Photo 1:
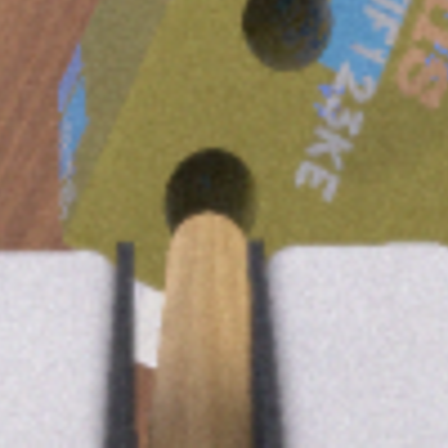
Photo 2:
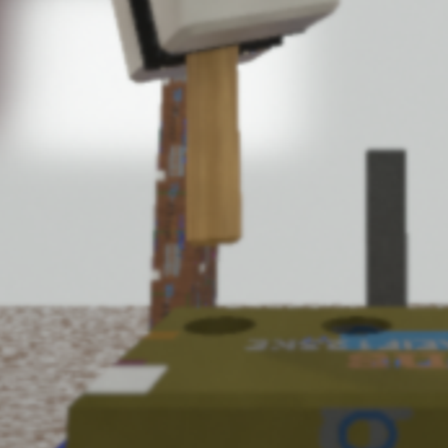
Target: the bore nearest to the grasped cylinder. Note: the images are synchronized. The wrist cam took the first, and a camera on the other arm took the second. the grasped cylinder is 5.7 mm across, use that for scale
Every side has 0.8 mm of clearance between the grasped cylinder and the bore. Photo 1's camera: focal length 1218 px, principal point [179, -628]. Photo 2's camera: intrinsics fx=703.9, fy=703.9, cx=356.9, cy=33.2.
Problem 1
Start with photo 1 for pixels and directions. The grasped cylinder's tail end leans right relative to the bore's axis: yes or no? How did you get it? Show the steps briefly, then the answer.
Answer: Tip at [209, 255]
20 mm back along its center line: [202, 425]
If it were straight, that would be at [255, 423]
The difference has a component of 52.4 px left
At about 18.91 px/mm, that's 52.4 / 18.91 = 2.8 mm
Its tail end leans asin(2.8 / 20) = 8° that way, so its tip points right
Answer: No
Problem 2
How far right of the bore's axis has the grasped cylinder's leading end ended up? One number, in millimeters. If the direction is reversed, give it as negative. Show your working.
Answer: Tip at [209, 255], bore at [211, 201]
Gap along the axis ≈ 7.7 mm
Pushed straight in, it lands at [196, 209]
Its miss has a component of 16.4 px left
Scale that way ≈ 13.34 px/mm
Offset = 16.4 / 13.34 = 1.2 mm
Answer: -1.2
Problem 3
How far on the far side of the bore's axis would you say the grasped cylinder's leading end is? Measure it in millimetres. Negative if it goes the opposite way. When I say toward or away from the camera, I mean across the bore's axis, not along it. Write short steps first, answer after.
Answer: Photo 1: tip at [209, 255], bore at [211, 201]
Photo 2: tip at [214, 245], bore at [220, 325]
Let g be the gap along the axis, d the offset away from photo 1's camera, and s the offset to the right in photo 1
s ≈ -1.2 mm
In photo 1 it looks 2.9 mm out along the axis: 0.36 g + 0.93 d + 0.01 s = 2.9
In photo 2 it looks 7.7 mm out along the axis: 0.97 g - 0.13 d - 0.2 s = 7.7
Solving: g = 7.7 mm, d = 0.1 mm
Answer: 0.1
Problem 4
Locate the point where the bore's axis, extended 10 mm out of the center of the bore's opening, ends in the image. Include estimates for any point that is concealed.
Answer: [229, 262]
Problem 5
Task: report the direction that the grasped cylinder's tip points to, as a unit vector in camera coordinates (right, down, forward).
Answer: [0.04, 0.24, 0.97]
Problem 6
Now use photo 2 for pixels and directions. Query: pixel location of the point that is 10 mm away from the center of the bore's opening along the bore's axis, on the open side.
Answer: [222, 223]
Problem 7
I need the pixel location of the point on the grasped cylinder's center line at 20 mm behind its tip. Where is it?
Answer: [212, 59]
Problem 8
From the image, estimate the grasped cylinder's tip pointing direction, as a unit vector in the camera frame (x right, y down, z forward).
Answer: [0.07, 0.96, -0.28]
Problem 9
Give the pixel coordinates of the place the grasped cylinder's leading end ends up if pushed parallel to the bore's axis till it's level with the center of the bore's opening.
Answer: [212, 323]
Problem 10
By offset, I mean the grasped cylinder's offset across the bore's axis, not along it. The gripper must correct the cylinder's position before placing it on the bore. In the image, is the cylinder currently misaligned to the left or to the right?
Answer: To the left
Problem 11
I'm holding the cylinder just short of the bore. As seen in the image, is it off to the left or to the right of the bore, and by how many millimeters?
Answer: To the left, 0.8 mm
